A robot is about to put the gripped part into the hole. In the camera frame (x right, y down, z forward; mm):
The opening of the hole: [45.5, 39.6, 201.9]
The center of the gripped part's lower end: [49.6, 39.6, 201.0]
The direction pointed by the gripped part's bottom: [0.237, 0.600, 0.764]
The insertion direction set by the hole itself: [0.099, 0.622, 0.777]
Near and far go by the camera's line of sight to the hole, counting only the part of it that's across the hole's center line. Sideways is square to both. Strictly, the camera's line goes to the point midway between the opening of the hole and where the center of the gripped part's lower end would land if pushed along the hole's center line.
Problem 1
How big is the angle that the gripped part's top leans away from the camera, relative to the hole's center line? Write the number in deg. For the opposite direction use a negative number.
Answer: -3
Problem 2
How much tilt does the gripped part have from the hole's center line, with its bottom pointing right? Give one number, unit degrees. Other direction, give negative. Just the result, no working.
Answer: 8
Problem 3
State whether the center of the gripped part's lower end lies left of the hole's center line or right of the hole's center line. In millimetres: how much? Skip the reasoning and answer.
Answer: 4.1 mm right
